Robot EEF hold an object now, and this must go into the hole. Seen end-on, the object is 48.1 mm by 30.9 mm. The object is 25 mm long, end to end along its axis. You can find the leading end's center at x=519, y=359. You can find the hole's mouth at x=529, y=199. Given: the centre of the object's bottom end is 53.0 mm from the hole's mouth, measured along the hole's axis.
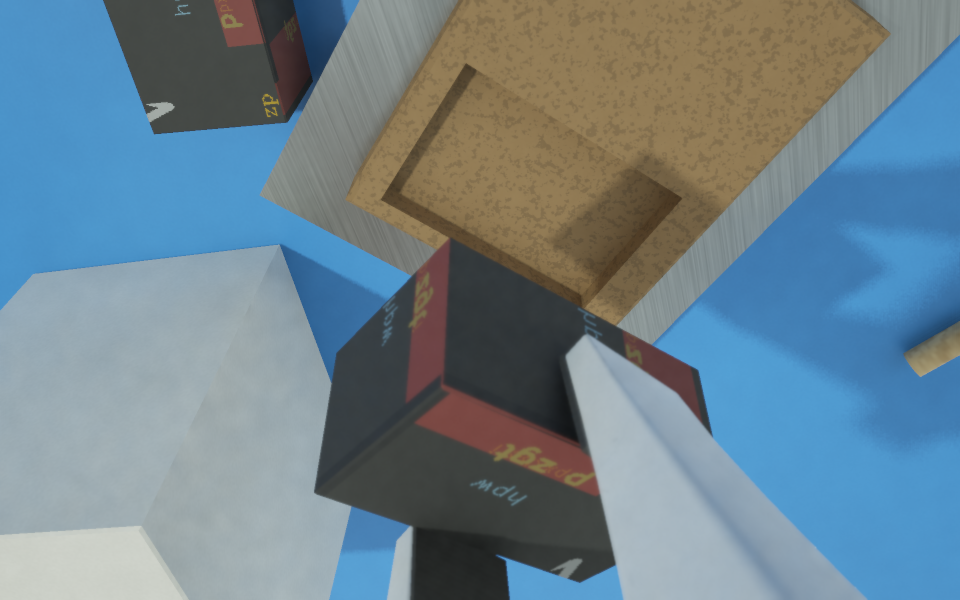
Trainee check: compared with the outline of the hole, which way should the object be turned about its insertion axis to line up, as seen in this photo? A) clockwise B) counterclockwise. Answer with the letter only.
B
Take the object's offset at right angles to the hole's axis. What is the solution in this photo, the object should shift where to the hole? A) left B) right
B
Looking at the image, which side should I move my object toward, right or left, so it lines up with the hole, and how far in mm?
Right, 1.0 mm
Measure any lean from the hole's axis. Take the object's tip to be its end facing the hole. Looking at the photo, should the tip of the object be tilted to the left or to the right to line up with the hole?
To the right.
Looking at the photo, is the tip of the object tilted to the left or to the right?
To the left.
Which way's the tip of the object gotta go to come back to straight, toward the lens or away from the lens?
Away
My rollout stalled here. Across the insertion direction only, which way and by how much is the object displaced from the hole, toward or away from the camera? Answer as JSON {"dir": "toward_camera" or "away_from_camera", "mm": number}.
{"dir": "toward_camera", "mm": 0.6}
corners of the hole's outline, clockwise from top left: x=465, y=63, x=682, y=198, x=581, y=311, x=380, y=199
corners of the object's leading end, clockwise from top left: x=450, y=235, x=698, y=368, x=569, y=450, x=336, y=351
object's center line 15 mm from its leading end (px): x=521, y=441
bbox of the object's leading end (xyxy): [336, 235, 698, 450]
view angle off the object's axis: 52°
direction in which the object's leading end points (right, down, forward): [0.01, -0.74, 0.67]
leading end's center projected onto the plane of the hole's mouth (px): x=525, y=196
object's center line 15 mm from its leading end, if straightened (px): x=516, y=427
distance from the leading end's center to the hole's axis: 1.1 mm
